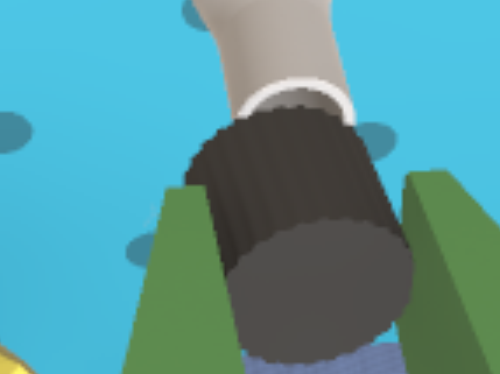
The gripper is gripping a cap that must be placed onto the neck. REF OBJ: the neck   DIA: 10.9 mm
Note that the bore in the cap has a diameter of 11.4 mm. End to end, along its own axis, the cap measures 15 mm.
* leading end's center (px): x=274, y=180
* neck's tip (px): x=294, y=126
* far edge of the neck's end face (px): x=304, y=168
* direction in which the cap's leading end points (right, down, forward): [-0.10, -0.64, 0.76]
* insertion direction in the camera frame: [-0.01, -0.67, 0.75]
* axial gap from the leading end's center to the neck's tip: 4.8 mm

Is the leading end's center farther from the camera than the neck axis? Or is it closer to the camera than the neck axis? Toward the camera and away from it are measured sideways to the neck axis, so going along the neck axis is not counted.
farther

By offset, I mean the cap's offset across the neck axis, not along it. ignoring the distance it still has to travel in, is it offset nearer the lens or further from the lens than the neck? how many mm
further from the lens, 1.5 mm

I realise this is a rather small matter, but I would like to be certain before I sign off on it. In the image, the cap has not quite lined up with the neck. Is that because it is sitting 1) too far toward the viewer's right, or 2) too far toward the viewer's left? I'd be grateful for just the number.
2

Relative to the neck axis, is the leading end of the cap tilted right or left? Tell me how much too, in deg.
5.7 degrees left
